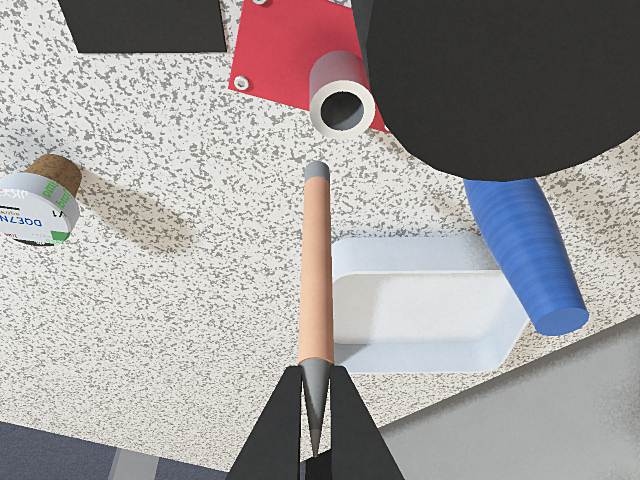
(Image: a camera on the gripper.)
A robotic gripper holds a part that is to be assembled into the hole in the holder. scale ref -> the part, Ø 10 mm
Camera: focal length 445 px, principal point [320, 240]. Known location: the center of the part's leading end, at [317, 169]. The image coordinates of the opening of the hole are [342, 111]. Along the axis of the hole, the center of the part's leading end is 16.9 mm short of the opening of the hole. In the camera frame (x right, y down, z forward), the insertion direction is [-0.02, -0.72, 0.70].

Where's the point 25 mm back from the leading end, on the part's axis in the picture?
[316, 211]

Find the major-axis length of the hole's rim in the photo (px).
44

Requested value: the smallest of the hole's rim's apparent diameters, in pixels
39

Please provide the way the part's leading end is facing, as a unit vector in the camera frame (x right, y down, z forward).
[0.00, -0.73, 0.69]

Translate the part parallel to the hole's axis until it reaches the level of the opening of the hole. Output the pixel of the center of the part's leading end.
[316, 145]

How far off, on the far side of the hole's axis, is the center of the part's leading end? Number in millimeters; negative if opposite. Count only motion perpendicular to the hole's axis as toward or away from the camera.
15.4

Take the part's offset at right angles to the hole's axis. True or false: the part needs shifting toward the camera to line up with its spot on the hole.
True

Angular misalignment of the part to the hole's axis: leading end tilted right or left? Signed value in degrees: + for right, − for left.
1

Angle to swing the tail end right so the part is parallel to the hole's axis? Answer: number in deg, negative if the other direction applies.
1

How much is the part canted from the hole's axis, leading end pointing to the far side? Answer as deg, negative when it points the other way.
-1
